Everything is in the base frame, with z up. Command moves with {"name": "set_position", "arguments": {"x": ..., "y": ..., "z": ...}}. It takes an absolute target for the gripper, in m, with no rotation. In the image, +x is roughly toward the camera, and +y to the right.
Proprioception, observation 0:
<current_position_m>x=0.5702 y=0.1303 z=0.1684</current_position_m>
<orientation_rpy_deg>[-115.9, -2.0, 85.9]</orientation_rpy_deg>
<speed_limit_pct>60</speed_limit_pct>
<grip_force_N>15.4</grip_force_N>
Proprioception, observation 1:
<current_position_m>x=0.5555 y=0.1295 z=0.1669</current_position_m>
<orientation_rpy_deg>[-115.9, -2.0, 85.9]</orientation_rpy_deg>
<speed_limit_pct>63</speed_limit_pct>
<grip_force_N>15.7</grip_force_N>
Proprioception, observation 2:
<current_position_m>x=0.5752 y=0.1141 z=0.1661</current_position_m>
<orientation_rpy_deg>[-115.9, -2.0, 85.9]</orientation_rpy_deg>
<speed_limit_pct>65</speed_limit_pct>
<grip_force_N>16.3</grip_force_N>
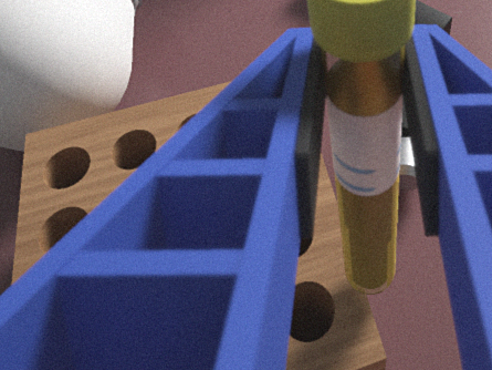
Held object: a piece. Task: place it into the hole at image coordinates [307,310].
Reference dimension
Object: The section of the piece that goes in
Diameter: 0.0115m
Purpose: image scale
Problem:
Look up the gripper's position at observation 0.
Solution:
x=0.5702 y=0.1303 z=0.1684

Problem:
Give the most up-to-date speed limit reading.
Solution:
65%

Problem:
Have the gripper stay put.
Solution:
{"name": "set_position", "arguments": {"x": 0.5752, "y": 0.1141, "z": 0.1661}}
